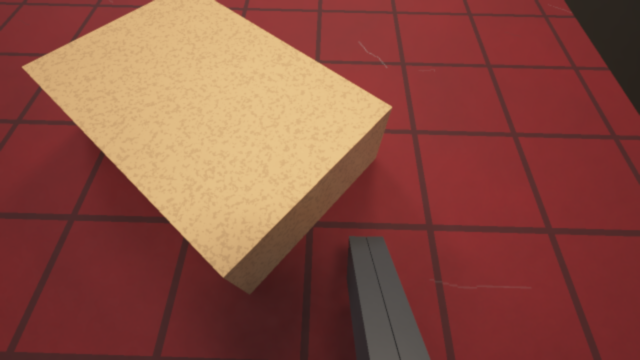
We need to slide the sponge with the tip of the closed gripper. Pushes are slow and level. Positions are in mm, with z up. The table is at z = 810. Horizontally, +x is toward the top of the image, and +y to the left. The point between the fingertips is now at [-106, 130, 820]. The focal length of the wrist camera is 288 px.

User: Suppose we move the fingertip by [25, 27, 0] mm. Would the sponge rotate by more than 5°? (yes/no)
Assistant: no

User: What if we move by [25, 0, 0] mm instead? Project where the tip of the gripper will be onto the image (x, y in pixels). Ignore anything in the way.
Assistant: [358, 182]
